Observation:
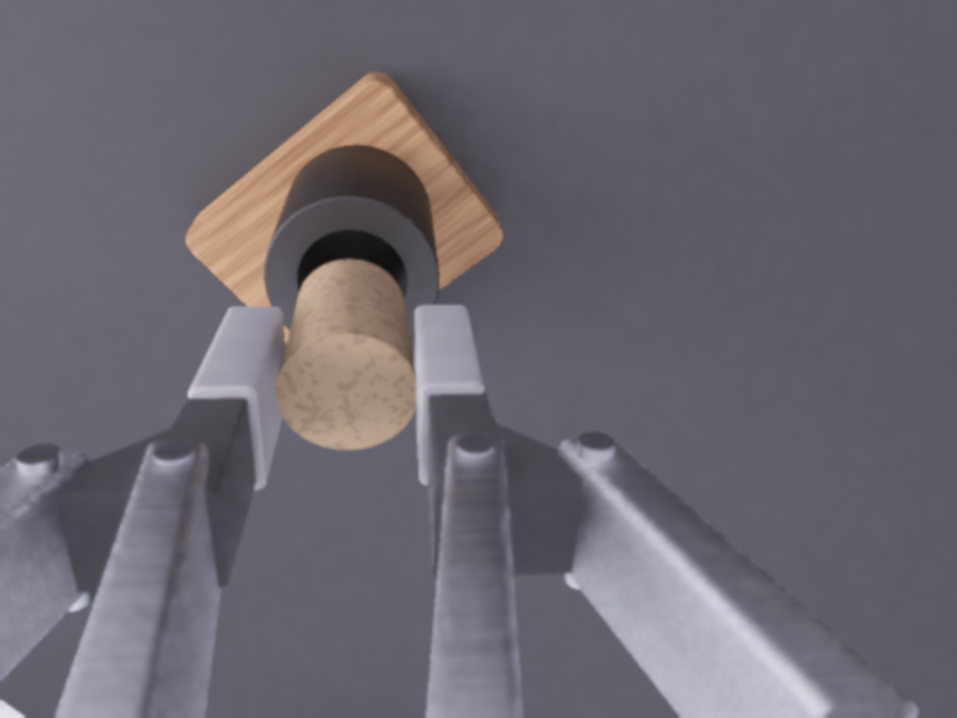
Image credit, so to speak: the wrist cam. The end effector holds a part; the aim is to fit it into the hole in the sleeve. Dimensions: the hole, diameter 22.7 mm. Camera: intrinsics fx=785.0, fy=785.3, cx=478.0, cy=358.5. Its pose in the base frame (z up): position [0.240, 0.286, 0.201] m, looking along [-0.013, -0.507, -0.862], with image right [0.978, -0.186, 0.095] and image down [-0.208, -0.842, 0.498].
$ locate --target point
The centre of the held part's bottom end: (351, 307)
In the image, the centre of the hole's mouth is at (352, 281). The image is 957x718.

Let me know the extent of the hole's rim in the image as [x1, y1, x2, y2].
[296, 229, 407, 330]
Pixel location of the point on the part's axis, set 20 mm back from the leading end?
(349, 361)
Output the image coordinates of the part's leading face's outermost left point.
(298, 302)
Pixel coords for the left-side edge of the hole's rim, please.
(296, 275)
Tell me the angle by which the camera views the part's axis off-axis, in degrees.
29
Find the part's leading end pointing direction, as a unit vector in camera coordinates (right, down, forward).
[-0.12, -0.54, 0.83]
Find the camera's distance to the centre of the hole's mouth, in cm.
16.5 cm
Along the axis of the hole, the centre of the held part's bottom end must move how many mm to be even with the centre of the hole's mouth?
8.2 mm
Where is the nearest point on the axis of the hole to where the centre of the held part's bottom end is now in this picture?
(350, 298)
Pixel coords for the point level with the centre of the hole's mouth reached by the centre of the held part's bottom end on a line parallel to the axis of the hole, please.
(353, 289)
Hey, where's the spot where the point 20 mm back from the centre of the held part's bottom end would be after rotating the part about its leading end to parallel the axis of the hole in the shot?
(346, 357)
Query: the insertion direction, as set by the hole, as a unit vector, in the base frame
[0.00, 0.00, -1.00]
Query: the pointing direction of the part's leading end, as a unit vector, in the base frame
[-0.01, 0.05, -1.00]
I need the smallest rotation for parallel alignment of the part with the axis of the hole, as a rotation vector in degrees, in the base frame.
[-3, -1, 0]
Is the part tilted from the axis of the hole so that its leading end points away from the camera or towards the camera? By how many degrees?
3 degrees towards
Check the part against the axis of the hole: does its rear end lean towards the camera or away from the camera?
Away
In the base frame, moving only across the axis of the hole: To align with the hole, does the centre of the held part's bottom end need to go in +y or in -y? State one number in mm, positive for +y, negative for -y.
+1.8
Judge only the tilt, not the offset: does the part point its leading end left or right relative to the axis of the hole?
Left
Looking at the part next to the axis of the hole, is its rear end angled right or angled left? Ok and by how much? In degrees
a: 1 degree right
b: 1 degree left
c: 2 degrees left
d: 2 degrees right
d
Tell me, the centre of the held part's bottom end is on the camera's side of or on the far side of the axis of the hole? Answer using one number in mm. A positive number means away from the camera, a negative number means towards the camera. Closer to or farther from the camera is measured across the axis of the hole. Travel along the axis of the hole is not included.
+1.8
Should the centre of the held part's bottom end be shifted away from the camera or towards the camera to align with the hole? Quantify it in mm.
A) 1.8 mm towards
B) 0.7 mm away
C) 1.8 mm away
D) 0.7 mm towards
A
